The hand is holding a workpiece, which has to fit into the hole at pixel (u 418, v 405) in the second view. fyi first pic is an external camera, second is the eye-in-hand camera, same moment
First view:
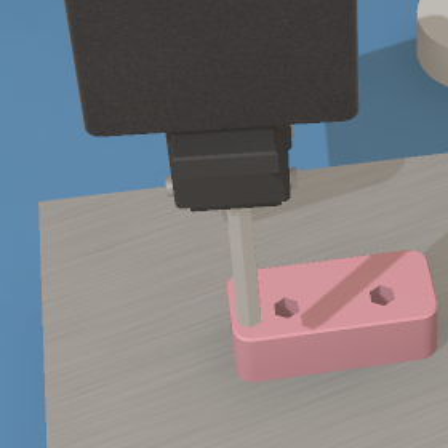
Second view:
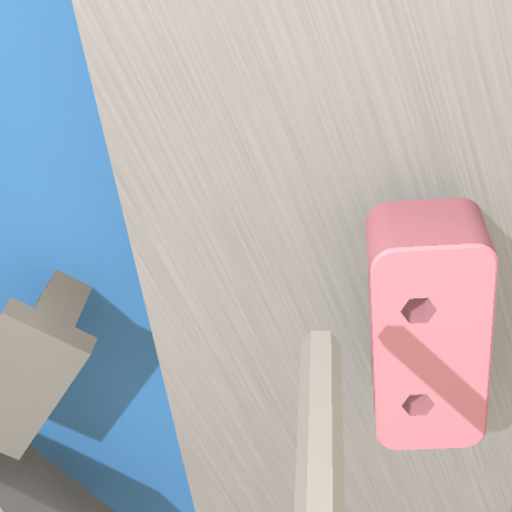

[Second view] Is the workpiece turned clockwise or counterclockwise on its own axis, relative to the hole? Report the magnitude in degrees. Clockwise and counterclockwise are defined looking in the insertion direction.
4° clockwise
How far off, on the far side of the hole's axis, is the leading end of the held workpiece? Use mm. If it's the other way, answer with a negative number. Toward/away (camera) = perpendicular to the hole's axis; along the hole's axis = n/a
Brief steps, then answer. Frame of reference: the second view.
The second view: tip at [320, 342], hole at [418, 405]
The first view: tip at [249, 318], hole at [382, 295]
Let g be the gap along the axis, d the offset away from the second view's camera, and s the offset to the right in the second view
s ≈ -17.3 mm
In the second view it looks -12.0 mm out along the axis: 0.72 g + 0.7 d + 0.05 s = -12.0
In the first view it looks -33.3 mm across the axis (right is positive): 0.98 d - 0.19 s = -33.3
Solving: g = 20.8 mm, d = -37.3 mm
=> -37.3
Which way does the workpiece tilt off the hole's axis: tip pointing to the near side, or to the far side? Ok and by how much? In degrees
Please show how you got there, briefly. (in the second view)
Tip at [320, 342]
30 mm back along its center line: [319, 490]
If it were straight, that would be at [320, 492]
The difference has a component of 1.3 px to the near side
At about 5.03 px/mm, that's 1.3 / 5.03 = 0.3 mm
Its back end leans asin(0.3 / 30) = 1° that way, so its tip points to the far side
=> 1° to the far side
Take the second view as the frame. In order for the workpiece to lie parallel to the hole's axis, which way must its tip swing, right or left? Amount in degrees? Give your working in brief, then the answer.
Tip at [320, 342]
30 mm back along its center line: [319, 490]
If it were straight, that would be at [320, 492]
The difference has a component of 0.2 px left
At about 7.52 px/mm, that's 0.2 / 7.52 = 0.0 mm
Its back end leans asin(0.0 / 30) = 0° that way
=> 0°
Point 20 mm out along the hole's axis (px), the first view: [381, 246]
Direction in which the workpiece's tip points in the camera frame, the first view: [-0.02, 0.73, 0.69]
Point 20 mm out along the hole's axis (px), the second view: [429, 480]
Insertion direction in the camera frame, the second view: [0.00, -0.53, 0.85]
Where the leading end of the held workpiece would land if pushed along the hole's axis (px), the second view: [321, 271]
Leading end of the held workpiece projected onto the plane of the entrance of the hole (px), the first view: [253, 369]
